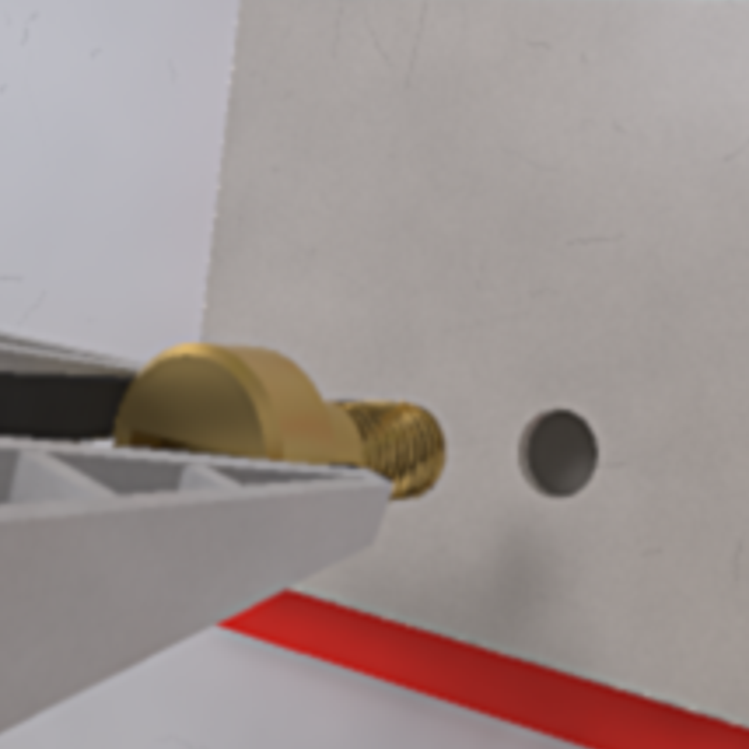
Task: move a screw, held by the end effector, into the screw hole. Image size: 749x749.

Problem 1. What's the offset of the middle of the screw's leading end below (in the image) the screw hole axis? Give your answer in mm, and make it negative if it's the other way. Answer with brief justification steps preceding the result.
Tip at (407, 450), screw hole at (557, 453)
Gap along the axis ≈ 40.9 mm
Pushed straight in, it lands at (565, 445)
Its miss has a component of 7.5 px up in the image
Scale that way ≈ 6.97 px/mm
Offset = 7.5 / 6.97 = 1.1 mm
Answer: -1.1
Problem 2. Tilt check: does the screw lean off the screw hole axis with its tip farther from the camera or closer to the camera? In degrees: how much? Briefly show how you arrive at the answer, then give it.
If it were straight, the screw would be seen about 34° from end-on
It's seen about 34° from end-on
Its rear end leans 34 - 34 = 0°
Answer: 0 degrees
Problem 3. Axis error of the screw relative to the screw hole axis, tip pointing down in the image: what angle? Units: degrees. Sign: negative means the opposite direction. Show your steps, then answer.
Tip at (407, 450)
30 mm back along its center line: (249, 455)
If it were straight, that would be at (249, 455)
The difference has a component of 0.0 px down in the image
At about 9.6 px/mm, that's 0.0 / 9.6 = 0.0 mm
Its rear end leans asin(0.0 / 30) = 0° that way
Answer: 0
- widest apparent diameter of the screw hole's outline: 90 px
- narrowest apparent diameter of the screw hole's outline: 80 px
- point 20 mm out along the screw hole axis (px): (486, 456)
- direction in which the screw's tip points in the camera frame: [0.58, -0.08, 0.81]
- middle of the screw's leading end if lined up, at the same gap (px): (398, 459)
